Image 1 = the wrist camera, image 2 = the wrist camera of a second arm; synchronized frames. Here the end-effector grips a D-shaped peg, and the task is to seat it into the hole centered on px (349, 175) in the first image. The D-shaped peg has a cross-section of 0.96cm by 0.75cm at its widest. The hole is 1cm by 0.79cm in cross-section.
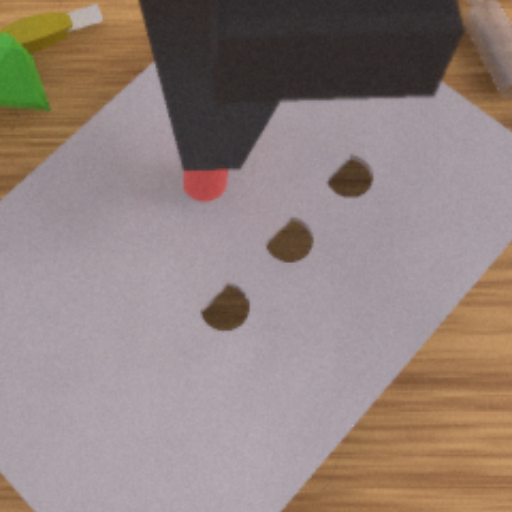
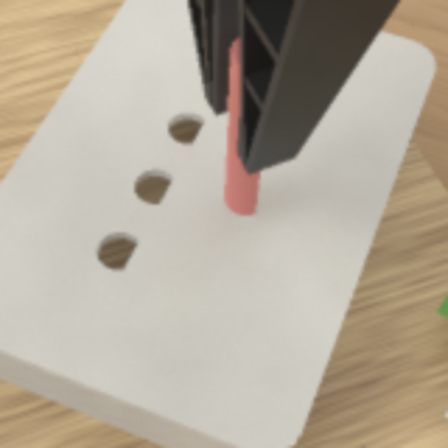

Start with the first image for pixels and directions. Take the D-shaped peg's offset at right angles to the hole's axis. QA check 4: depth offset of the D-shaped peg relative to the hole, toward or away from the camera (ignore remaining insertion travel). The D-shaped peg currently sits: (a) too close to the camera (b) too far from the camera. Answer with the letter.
a
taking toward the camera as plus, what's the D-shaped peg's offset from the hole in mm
+6 mm
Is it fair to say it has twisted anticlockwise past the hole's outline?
Yes
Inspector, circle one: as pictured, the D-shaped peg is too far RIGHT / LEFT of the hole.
Left
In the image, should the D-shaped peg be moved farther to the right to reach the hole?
Yes
